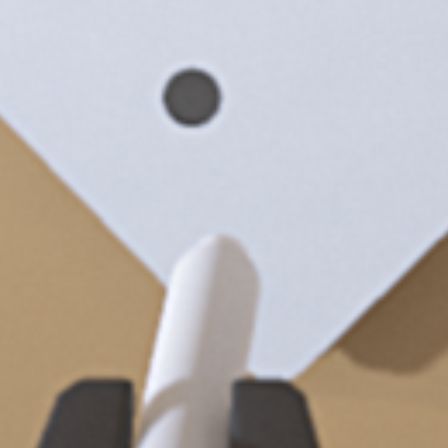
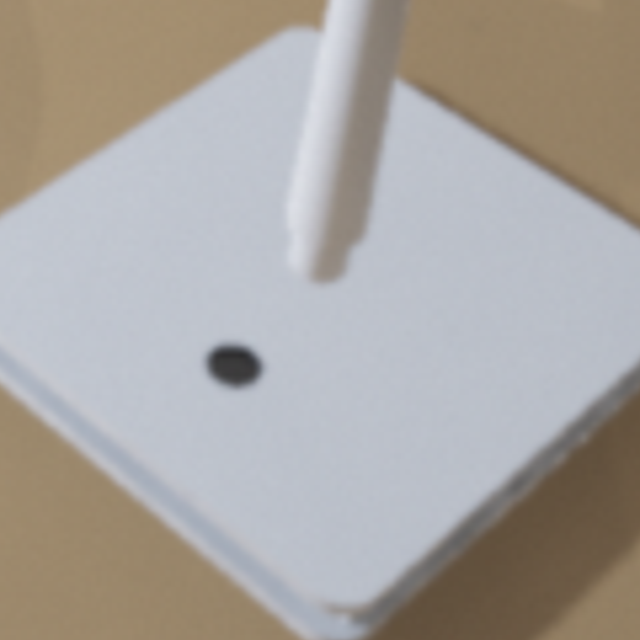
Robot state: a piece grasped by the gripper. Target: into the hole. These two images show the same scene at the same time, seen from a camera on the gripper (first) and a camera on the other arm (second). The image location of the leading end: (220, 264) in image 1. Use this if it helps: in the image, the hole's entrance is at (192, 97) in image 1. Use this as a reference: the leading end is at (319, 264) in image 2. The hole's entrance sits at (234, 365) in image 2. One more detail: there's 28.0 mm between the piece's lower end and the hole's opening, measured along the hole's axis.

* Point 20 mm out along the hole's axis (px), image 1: (175, 140)
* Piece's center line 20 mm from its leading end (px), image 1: (205, 343)
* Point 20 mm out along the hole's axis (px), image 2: (253, 246)
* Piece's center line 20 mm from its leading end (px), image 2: (346, 123)
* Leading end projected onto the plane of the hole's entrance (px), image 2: (285, 434)
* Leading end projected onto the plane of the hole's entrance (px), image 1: (236, 184)
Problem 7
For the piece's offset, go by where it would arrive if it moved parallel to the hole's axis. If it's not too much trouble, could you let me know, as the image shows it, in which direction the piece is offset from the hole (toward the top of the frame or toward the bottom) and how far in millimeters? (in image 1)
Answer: Toward the bottom of the frame, 9.8 mm
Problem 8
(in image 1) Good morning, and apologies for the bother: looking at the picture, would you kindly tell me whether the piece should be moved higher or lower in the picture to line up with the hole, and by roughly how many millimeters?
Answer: Higher, by 9.8 mm
